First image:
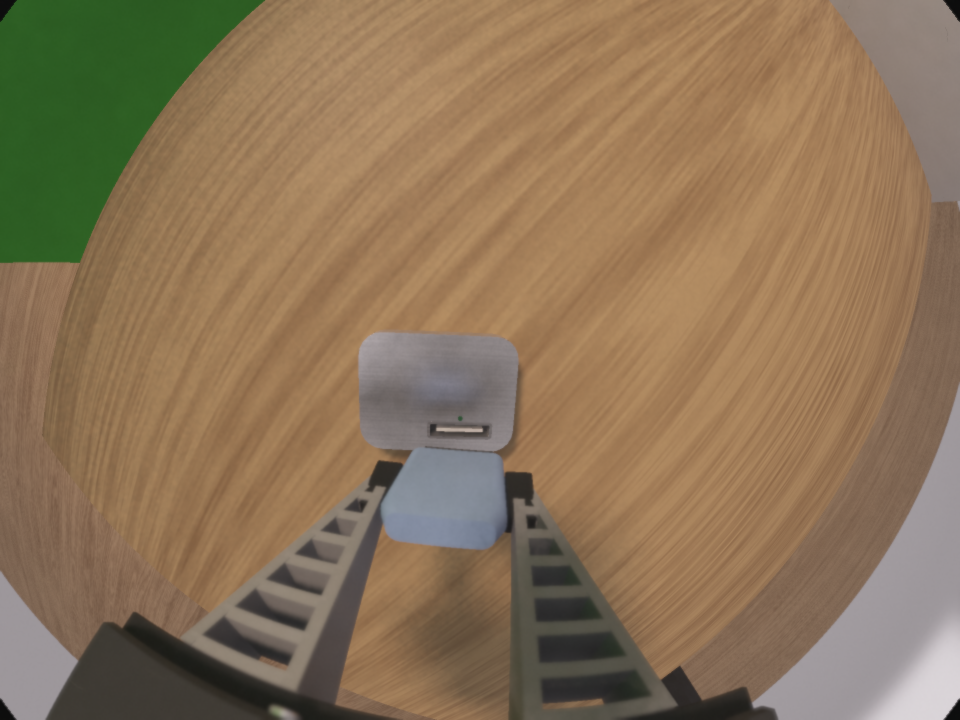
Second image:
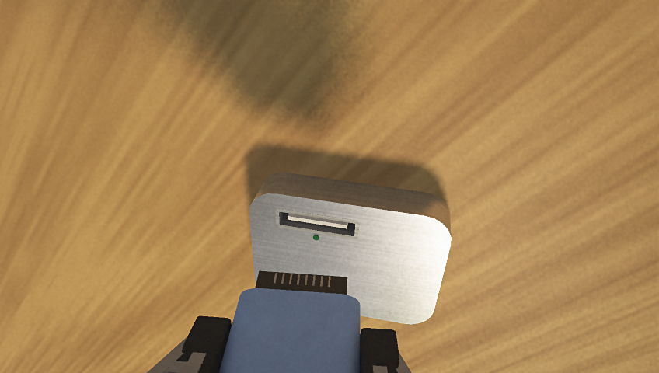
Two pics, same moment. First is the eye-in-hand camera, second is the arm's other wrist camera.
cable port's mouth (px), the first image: (459, 430)
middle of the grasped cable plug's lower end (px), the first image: (458, 454)
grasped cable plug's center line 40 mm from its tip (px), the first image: (443, 513)
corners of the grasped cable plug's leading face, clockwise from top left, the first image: (425, 445), (492, 451), (492, 463), (424, 458)
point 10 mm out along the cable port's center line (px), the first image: (461, 440)
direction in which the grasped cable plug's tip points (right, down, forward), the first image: [0.03, -0.12, 0.99]
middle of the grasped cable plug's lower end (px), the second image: (303, 279)
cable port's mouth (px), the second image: (316, 224)
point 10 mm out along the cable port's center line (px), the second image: (309, 245)
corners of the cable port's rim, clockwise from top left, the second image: (279, 211), (355, 223), (354, 236), (279, 224)
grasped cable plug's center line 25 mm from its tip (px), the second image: (291, 365)
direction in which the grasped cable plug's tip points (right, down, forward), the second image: [0.06, -0.61, 0.79]
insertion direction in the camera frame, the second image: [0.20, -0.55, 0.81]
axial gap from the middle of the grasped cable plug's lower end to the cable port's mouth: 23.4 mm
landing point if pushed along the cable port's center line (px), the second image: (321, 224)
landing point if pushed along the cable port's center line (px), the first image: (455, 430)

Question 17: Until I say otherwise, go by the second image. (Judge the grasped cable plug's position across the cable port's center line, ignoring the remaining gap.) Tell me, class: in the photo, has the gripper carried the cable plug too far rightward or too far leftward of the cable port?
It has carried it too far rightward.

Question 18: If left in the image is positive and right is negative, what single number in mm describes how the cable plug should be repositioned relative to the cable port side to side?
+1.6 mm

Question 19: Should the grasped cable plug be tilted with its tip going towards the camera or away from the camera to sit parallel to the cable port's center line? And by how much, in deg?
away, 1°

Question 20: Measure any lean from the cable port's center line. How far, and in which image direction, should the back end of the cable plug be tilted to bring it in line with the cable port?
9° to the left
